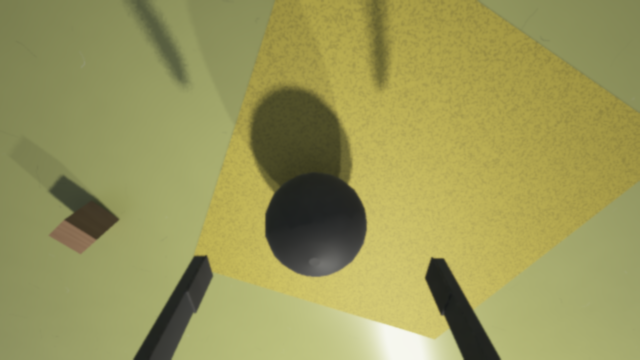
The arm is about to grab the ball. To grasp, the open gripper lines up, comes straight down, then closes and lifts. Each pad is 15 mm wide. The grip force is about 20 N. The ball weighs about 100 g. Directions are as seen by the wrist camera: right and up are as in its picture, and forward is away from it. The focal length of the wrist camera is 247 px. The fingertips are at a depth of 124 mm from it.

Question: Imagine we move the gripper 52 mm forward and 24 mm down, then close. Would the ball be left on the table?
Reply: Yes

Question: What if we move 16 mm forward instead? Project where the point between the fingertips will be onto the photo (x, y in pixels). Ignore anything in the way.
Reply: [319, 256]

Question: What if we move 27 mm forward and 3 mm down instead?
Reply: [319, 256]
